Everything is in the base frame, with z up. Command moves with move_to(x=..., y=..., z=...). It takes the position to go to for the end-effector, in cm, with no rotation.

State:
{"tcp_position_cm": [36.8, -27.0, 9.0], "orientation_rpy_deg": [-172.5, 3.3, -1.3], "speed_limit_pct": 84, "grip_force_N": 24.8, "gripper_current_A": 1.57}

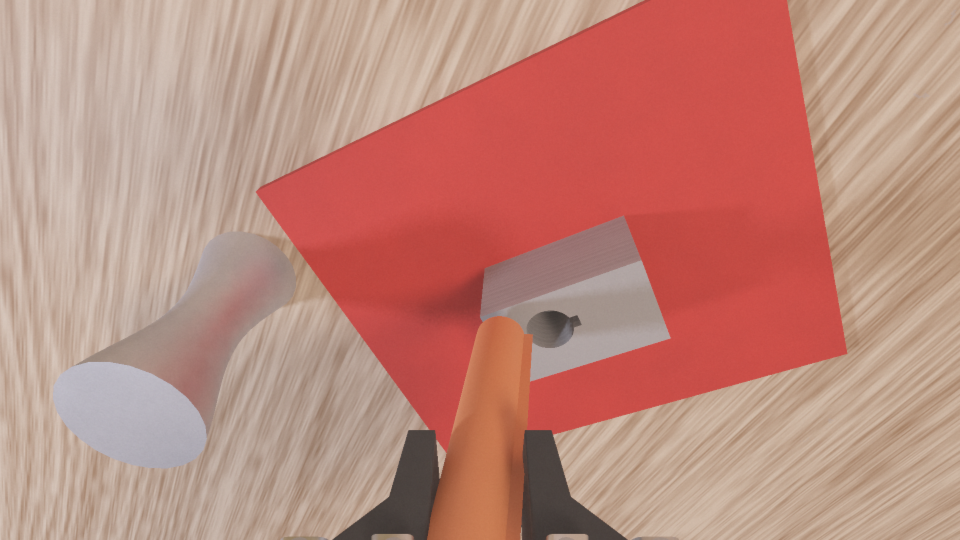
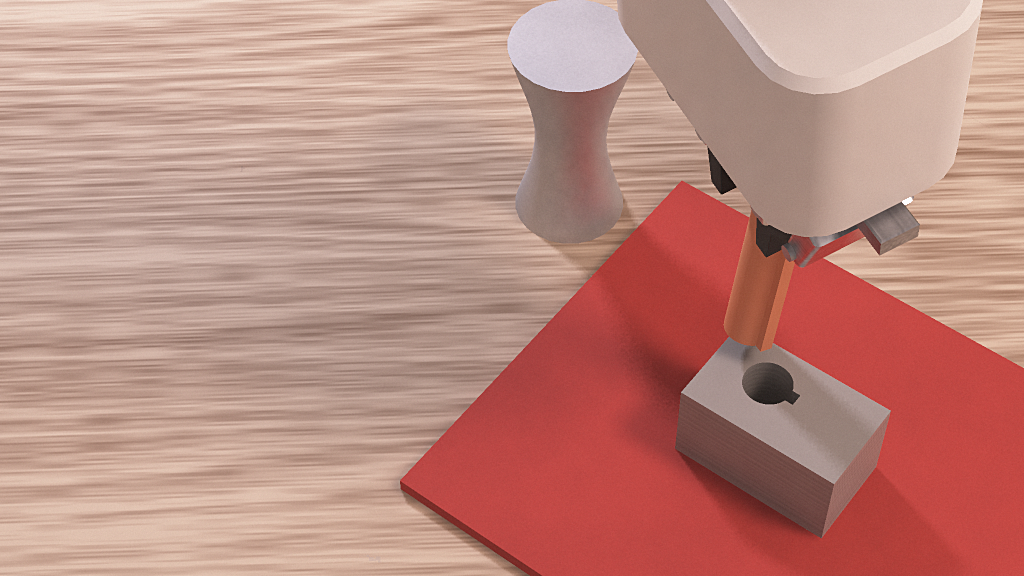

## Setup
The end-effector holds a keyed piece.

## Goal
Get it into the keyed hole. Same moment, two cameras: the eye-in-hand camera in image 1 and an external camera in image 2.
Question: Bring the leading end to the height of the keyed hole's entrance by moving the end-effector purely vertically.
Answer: move_to(x=36.8, y=-27.0, z=8.4)
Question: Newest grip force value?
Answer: 24.8 N
